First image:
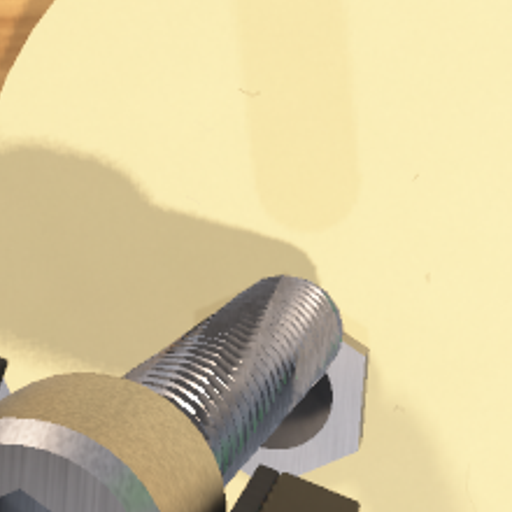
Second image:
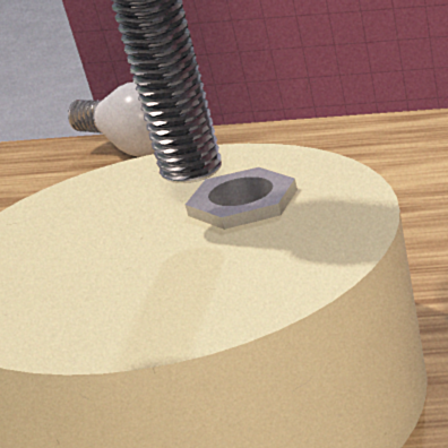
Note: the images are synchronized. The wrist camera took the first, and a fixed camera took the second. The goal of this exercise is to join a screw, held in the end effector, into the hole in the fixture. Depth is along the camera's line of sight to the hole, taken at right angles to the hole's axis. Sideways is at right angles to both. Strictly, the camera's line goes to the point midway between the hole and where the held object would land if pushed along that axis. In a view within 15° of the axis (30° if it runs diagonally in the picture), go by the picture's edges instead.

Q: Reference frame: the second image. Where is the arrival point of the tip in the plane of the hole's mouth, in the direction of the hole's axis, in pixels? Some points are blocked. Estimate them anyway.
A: (205, 218)
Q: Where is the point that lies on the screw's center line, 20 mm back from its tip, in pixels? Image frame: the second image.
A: (172, 98)
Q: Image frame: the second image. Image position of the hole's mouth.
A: (240, 191)
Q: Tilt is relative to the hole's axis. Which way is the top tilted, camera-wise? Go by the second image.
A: Toward the camera.
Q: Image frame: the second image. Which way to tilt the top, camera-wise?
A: Away from the camera.
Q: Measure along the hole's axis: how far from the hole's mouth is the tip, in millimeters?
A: 14.4 mm
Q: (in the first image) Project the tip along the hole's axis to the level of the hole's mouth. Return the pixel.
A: (310, 299)
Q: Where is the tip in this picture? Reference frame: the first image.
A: (288, 329)
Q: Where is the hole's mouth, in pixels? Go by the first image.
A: (274, 395)
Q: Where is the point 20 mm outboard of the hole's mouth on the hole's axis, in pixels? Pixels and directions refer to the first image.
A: (240, 446)
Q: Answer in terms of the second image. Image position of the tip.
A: (191, 169)
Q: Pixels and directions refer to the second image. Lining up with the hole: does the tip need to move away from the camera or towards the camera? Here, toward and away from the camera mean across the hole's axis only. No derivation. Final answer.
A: Away
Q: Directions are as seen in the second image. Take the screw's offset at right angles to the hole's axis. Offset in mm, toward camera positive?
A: 12.1 mm
